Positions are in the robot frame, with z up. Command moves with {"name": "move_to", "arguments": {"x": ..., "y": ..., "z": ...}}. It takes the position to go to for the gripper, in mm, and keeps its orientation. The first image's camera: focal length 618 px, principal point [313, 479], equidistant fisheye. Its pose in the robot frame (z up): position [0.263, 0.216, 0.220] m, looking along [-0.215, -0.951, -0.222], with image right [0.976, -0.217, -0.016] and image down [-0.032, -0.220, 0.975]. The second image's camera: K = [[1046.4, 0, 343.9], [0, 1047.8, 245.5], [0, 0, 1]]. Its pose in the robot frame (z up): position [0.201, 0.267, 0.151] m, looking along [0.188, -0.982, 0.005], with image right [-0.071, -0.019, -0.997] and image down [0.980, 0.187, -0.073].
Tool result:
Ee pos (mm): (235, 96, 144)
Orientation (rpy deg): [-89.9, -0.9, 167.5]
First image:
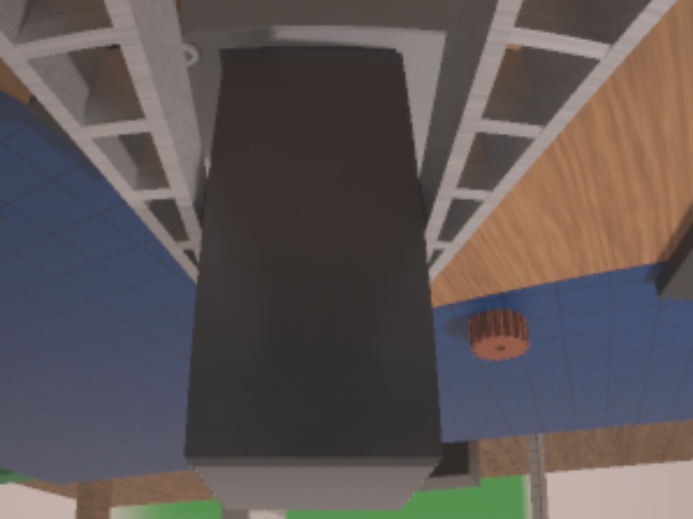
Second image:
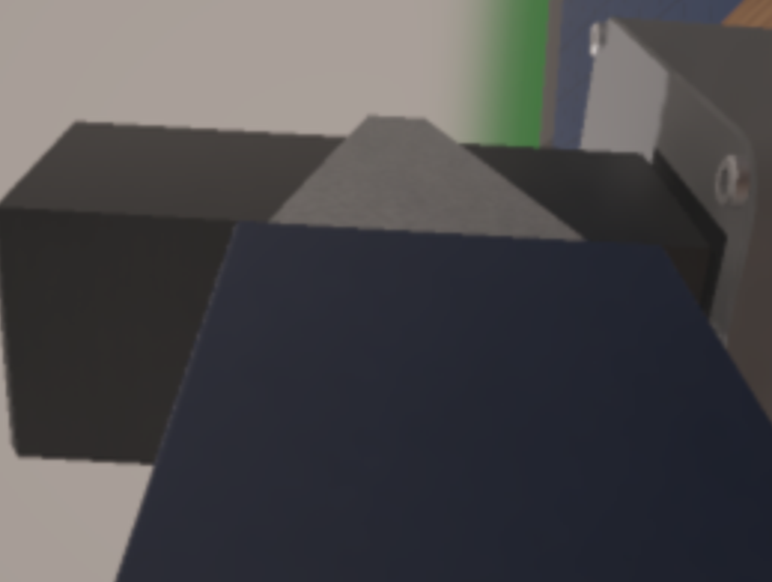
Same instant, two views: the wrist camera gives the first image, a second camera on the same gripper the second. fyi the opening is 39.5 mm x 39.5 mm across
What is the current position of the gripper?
(235, 96, 144)
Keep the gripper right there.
{"name": "move_to", "arguments": {"x": 235, "y": 96, "z": 144}}
